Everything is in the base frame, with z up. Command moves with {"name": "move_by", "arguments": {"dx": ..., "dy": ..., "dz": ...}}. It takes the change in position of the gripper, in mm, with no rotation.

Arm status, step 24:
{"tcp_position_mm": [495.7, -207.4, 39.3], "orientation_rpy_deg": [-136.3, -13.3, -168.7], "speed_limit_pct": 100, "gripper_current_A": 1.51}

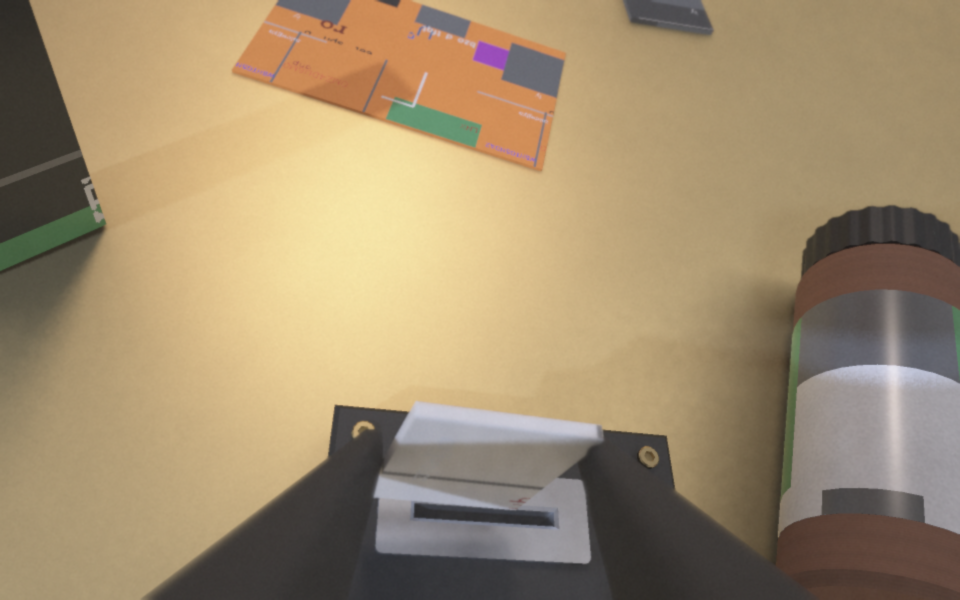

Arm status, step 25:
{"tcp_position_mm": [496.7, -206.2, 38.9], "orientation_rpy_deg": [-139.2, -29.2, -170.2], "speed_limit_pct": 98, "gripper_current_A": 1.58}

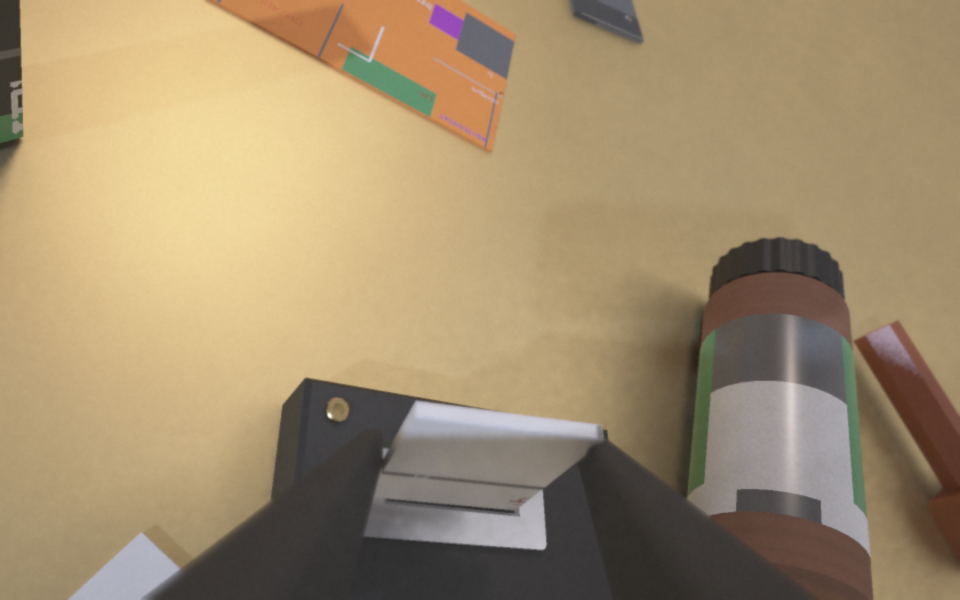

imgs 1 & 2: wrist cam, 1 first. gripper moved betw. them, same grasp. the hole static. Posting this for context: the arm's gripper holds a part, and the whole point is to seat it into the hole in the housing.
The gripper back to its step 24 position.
{"name": "move_by", "arguments": {"dx": -1.0, "dy": -1.2, "dz": 0.4}}
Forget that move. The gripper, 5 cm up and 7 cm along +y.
{"name": "move_by", "arguments": {"dx": 0.0, "dy": 70.0, "dz": 50.0}}
